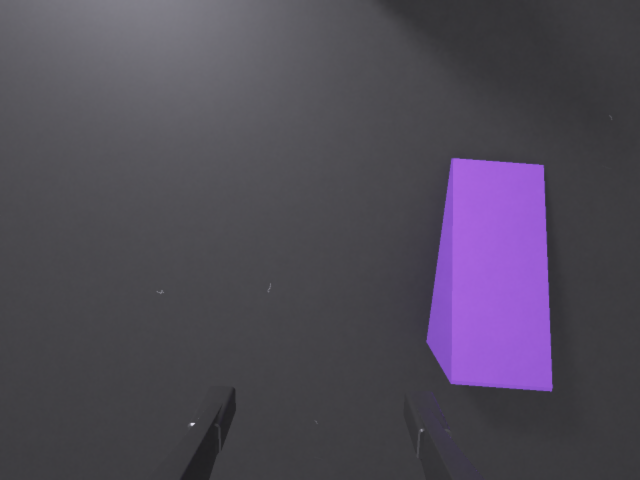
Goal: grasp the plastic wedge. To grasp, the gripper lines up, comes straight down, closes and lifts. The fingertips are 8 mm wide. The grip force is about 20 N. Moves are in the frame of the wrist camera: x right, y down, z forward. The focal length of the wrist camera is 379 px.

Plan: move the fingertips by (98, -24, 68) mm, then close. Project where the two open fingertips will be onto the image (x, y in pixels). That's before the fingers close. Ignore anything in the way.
(439, 304) and (553, 306)

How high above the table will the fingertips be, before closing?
27 mm

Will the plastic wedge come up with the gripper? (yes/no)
yes
